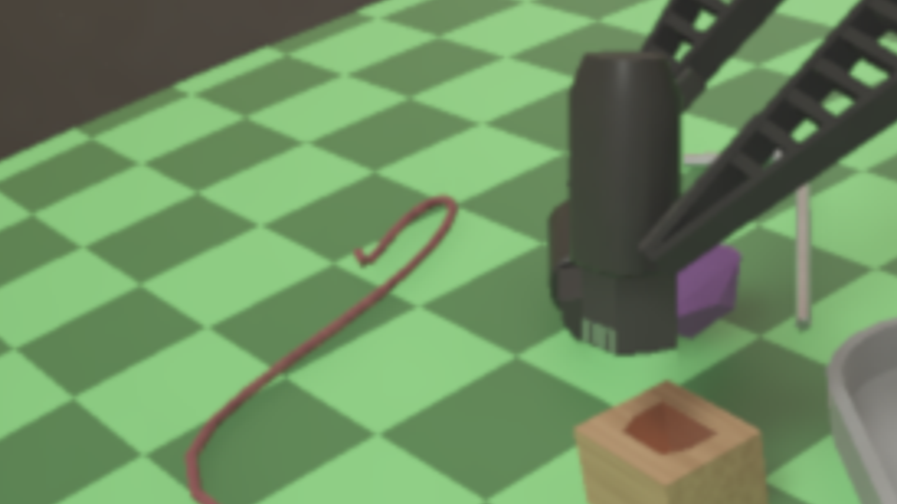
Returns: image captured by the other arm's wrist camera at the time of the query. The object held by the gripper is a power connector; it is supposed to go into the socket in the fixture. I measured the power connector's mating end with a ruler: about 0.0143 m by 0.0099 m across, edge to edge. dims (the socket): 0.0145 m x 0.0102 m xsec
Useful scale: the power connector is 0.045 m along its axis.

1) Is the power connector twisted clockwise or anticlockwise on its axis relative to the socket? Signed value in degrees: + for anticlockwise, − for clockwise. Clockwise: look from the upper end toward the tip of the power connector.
-4
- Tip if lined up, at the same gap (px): [654, 345]
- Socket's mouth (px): [666, 429]
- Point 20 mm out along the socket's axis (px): [651, 322]
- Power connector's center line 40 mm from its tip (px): [624, 89]
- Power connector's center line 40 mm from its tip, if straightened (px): [594, 108]

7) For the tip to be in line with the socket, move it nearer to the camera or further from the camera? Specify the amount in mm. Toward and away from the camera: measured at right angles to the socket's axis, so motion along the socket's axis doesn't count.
Nearer, 1.6 mm

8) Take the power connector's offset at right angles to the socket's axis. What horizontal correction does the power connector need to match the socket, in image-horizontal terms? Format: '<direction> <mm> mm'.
right 4.3 mm

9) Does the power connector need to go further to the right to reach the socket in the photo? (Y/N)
Y

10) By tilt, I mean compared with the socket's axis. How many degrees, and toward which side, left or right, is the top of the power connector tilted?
7 degrees, right

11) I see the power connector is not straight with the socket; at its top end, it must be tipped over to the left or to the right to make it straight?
It must be tipped to the left.

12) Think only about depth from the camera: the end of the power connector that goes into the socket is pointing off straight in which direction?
Toward the camera

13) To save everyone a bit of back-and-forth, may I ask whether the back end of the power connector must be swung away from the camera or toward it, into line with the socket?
Toward
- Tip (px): [626, 344]
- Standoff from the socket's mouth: 15.8 mm
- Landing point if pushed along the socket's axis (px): [638, 428]
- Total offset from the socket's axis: 4.6 mm
